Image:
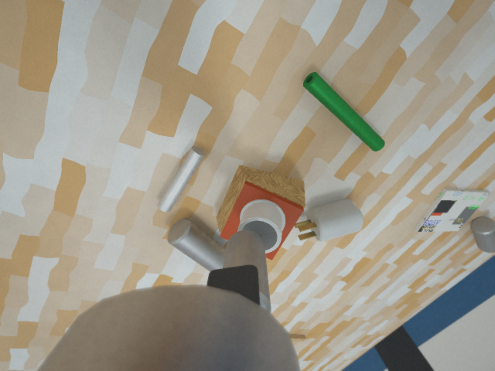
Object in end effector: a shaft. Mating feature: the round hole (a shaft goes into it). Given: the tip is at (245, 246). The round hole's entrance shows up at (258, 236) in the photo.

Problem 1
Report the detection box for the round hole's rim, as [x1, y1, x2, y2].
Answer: [240, 220, 277, 250]
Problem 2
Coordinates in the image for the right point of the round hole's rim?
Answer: (276, 240)
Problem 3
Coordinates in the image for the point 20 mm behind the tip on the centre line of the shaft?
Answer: (245, 261)
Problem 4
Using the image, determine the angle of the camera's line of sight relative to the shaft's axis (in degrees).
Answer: 27.3 degrees
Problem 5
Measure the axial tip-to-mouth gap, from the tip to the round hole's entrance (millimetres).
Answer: 9.8 mm
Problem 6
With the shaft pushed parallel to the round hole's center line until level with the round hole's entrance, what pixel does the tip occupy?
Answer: (248, 237)
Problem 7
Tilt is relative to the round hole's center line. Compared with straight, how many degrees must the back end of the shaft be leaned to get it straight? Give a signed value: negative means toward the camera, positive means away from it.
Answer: +12.9°
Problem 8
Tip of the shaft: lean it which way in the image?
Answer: Right
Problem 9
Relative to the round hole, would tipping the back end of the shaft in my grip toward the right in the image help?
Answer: No
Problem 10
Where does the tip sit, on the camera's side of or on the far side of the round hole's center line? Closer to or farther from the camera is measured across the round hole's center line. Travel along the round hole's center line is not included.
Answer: Far side
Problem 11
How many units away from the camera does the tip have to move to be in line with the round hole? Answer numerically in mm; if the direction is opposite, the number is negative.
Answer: -3.9
